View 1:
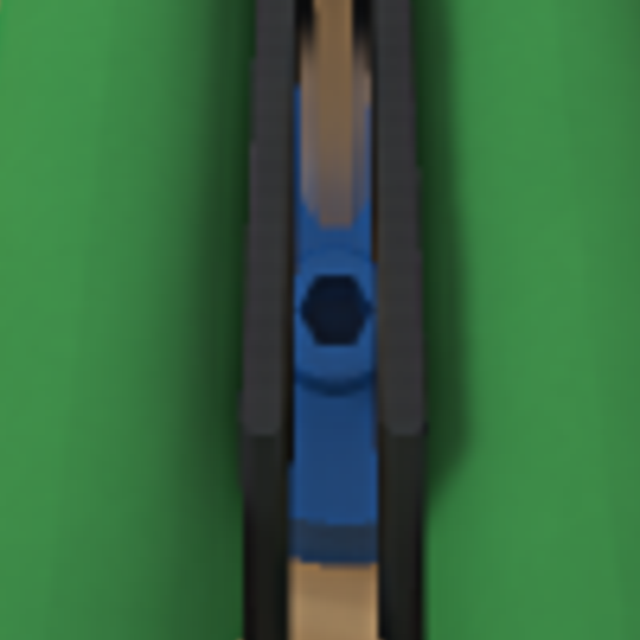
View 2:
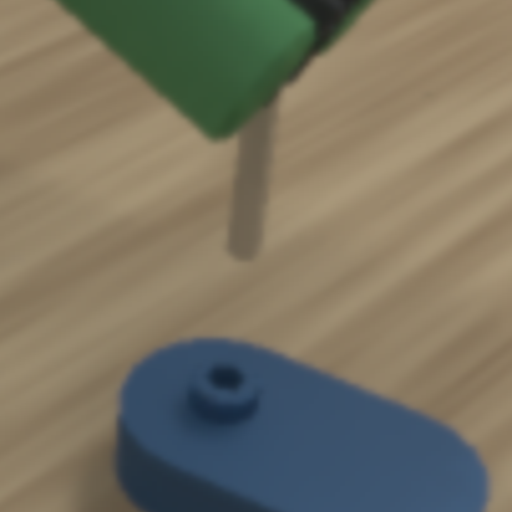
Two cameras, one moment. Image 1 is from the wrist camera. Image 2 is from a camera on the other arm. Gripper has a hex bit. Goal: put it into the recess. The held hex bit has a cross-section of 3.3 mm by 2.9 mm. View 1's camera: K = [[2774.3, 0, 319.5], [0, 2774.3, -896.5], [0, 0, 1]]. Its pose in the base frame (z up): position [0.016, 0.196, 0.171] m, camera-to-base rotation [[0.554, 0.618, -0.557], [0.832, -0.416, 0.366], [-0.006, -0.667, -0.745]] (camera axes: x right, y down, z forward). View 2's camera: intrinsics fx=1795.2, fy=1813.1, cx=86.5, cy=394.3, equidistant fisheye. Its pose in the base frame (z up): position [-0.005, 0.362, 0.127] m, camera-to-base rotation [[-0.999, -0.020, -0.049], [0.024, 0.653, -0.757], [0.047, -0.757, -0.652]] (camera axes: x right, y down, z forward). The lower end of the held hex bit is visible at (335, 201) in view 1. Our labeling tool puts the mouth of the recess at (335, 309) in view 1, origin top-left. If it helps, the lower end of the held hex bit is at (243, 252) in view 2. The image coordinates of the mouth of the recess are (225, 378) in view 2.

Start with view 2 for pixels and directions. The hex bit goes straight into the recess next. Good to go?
Yes. It's lined up and straight, so push it straight in.
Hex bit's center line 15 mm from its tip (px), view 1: (334, 83)
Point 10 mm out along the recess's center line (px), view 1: (335, 244)
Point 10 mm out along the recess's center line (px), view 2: (235, 298)
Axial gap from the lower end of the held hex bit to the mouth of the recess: 15.6 mm
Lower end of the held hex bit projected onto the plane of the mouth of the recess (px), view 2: (227, 378)
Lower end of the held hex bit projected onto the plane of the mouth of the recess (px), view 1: (335, 305)
